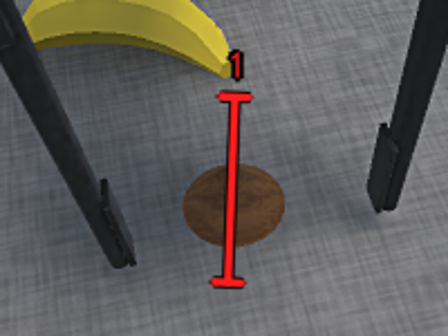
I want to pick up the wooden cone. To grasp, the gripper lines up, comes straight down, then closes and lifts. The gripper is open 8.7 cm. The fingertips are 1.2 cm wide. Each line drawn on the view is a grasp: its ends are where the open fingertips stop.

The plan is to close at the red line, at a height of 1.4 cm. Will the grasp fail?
Yes.
